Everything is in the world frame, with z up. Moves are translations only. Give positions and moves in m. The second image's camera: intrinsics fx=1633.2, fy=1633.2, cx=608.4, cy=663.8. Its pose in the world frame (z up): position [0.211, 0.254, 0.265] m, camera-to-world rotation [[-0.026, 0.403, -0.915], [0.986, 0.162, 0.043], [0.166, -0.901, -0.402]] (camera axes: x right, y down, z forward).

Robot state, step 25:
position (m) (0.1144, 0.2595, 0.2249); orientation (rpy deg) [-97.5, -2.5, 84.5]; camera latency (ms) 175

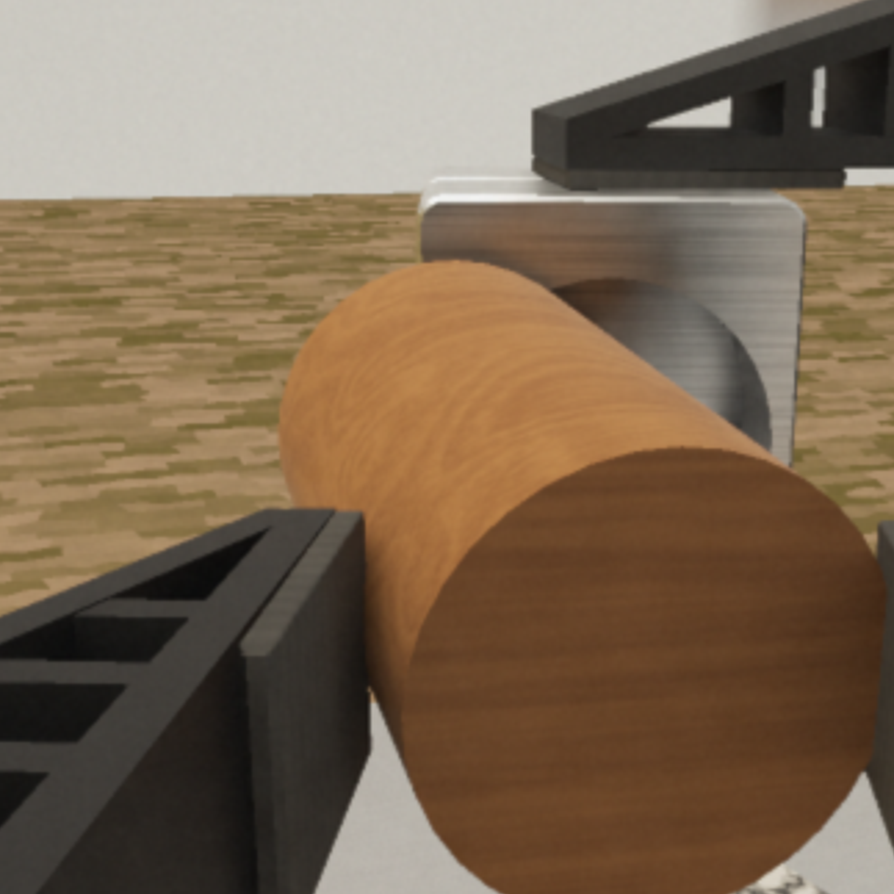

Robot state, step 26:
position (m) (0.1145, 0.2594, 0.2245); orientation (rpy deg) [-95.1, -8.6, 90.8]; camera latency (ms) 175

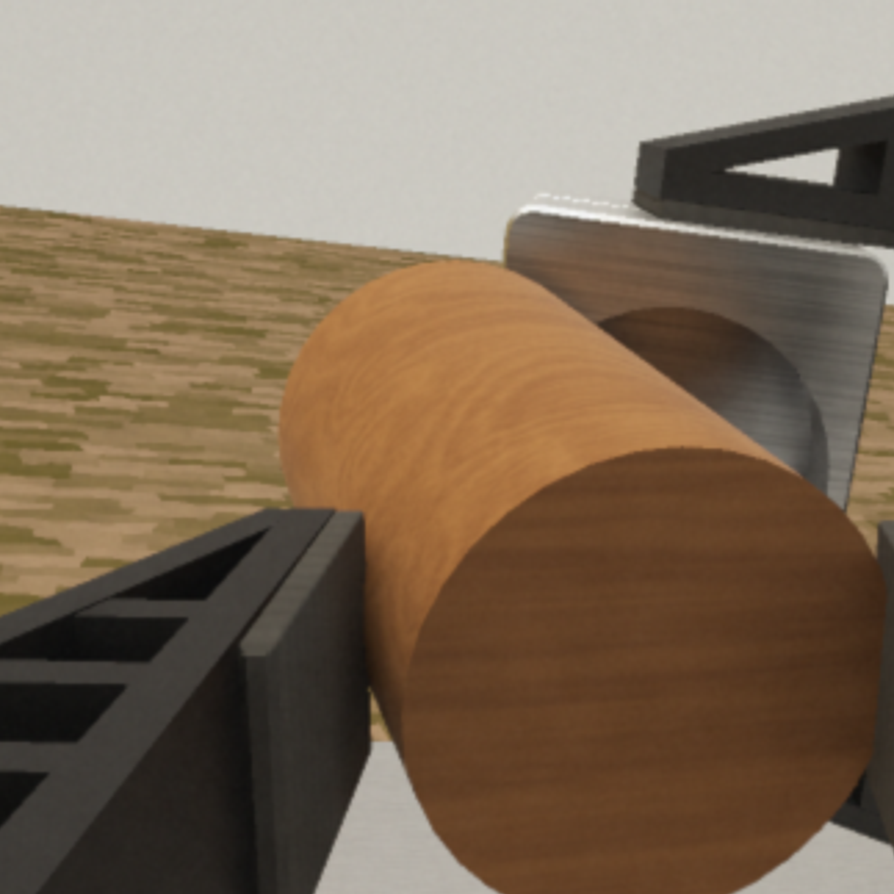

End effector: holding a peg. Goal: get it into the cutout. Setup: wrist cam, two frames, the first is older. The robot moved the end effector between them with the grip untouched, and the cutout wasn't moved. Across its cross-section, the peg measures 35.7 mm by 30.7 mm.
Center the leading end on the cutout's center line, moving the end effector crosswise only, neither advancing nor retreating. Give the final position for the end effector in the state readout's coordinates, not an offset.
(0.1147, 0.2795, 0.2228)
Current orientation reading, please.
[-95.1, -8.6, 90.8]
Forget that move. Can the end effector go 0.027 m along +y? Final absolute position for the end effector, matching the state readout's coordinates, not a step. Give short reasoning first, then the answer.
Now at (0.1145, 0.2594, 0.2245)
Move by (0.0000, 0.0270, 0.0000)
x: 0.1145 + 0.0000 = 0.1145
y: 0.2594 + 0.0270 = 0.2864
z: 0.2245 + 0.0000 = 0.2245
Final answer: (0.1145, 0.2864, 0.2245)
